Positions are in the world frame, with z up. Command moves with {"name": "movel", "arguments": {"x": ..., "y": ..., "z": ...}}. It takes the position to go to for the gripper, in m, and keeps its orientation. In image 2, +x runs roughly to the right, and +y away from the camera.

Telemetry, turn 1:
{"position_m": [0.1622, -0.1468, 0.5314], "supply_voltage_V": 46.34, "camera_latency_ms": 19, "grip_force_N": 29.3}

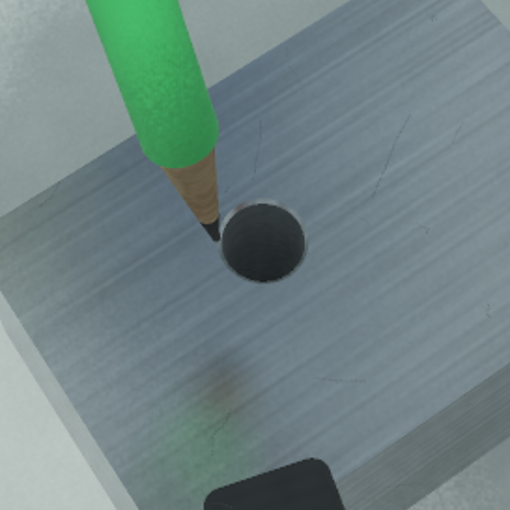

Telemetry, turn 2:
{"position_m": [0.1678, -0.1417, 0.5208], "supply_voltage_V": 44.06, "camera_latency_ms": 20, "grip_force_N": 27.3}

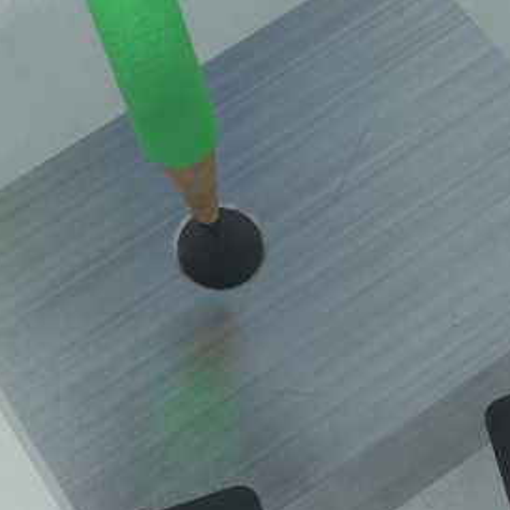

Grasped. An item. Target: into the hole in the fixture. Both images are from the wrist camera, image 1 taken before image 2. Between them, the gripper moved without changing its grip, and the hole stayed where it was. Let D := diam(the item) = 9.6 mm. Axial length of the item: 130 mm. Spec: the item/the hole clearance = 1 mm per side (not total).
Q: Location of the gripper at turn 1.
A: [0.1622, -0.1468, 0.5314]

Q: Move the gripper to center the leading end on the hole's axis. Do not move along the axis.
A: {"name": "movel", "arguments": {"x": 0.1678, "y": -0.1377, "z": 0.5208}}

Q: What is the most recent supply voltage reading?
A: 44.06 V
